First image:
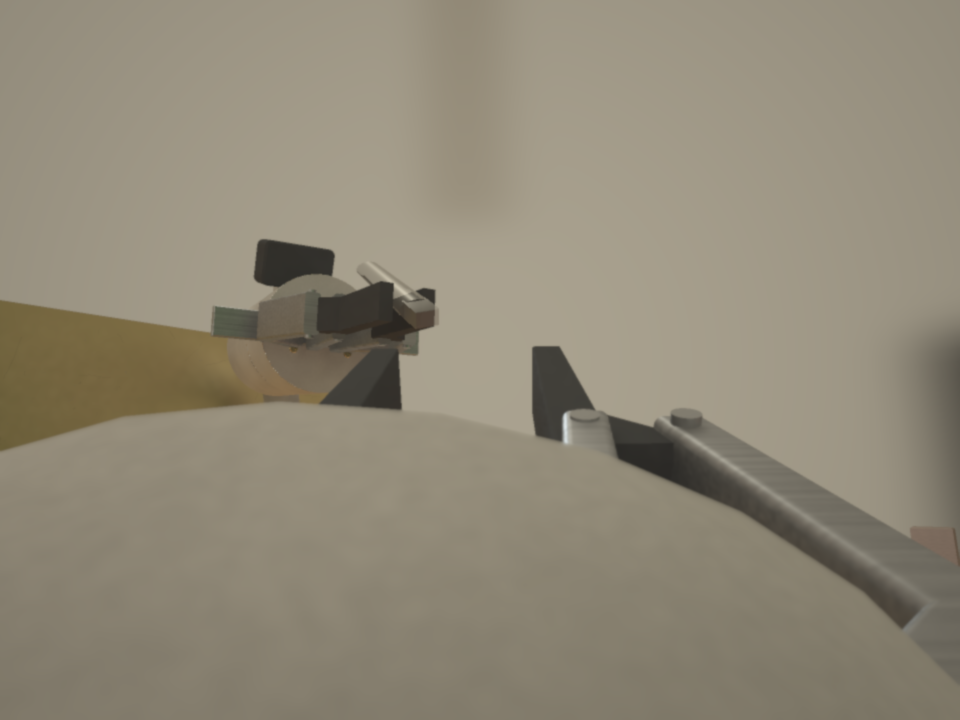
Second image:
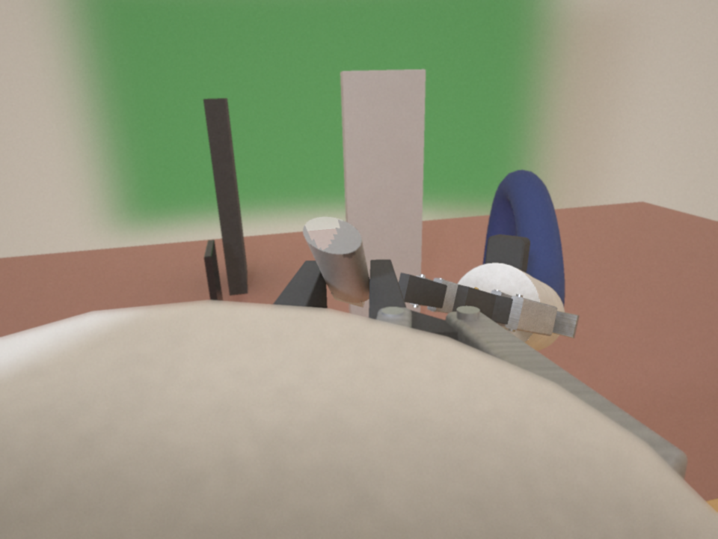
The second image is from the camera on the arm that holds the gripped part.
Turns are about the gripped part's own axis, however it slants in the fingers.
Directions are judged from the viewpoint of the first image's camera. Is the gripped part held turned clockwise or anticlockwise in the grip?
Anticlockwise
